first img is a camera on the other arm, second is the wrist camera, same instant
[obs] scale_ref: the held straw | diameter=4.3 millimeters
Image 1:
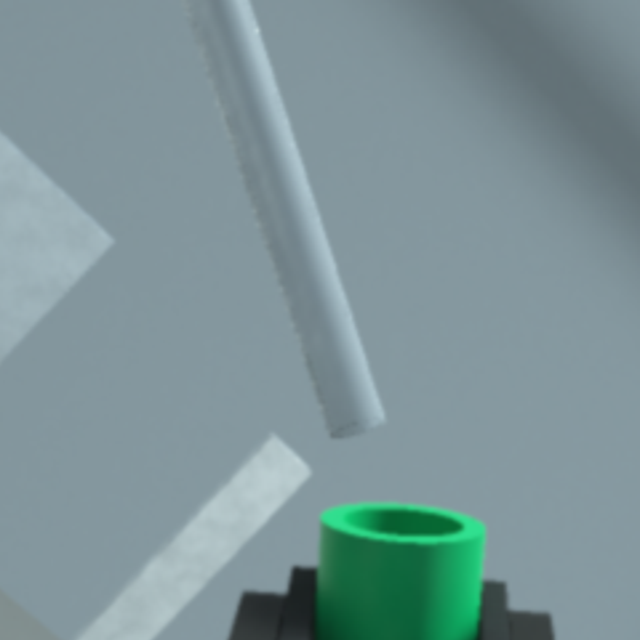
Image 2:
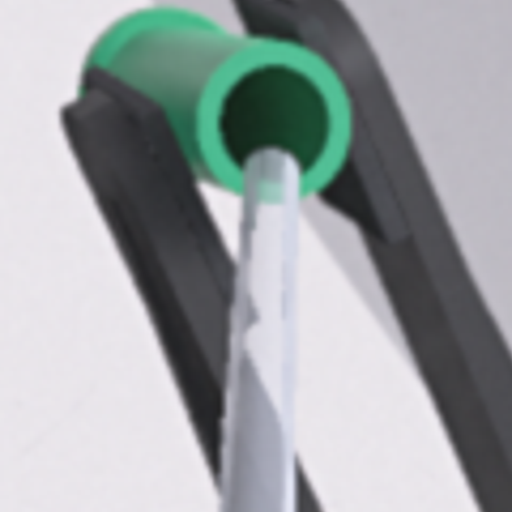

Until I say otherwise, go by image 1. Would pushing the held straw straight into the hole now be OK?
Not yet. Swing the held straw's tail end 21° right and 2° away from the camera, pivoting on its leading end. Shift the held straw 4 mm right and 2 mm away from the camera. Then slide it straight in.

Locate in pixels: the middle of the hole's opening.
(403, 522)

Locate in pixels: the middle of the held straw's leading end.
(357, 428)

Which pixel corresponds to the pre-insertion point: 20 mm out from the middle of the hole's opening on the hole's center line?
(421, 258)

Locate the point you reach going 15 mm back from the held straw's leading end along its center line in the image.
(291, 230)

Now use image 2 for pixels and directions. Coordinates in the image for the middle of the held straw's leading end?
(271, 176)

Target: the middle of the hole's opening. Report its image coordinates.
(274, 124)

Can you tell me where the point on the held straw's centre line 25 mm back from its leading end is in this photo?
(266, 282)

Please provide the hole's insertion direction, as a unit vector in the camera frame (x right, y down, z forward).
[-0.40, -0.27, 0.87]

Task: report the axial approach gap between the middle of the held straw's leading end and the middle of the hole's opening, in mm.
7

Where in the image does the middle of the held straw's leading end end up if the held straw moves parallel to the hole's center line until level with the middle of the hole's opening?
(243, 168)

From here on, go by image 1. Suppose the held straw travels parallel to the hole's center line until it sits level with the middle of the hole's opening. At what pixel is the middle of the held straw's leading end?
(352, 523)
